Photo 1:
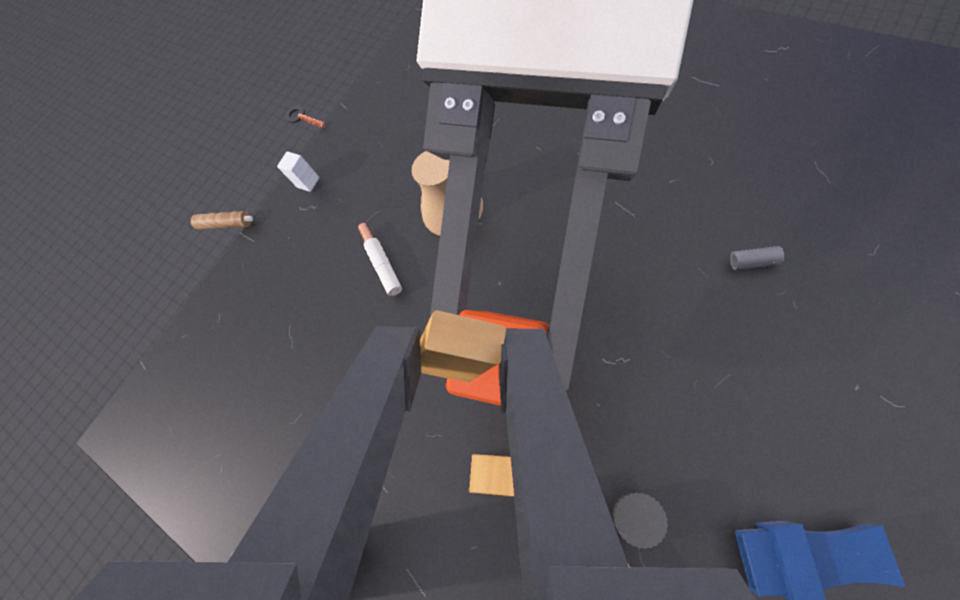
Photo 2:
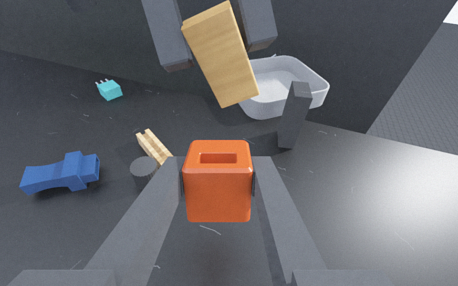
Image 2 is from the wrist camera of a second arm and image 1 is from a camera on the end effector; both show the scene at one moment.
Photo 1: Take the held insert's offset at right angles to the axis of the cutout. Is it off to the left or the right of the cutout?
left
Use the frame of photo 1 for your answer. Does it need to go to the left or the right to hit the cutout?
right
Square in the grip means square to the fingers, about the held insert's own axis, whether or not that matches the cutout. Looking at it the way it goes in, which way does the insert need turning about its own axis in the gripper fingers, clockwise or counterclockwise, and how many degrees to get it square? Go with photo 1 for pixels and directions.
9.3° counterclockwise
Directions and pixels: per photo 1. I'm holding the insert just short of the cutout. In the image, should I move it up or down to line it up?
up
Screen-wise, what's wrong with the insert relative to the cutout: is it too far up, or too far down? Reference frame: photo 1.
It's too far down on the screen.
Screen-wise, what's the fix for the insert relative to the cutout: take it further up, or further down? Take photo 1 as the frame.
Take it further up on the screen.
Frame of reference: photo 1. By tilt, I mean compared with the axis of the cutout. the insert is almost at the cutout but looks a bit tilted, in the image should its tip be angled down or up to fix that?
its tip should be angled up.
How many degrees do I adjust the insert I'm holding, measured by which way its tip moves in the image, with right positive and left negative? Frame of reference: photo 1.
24.5°
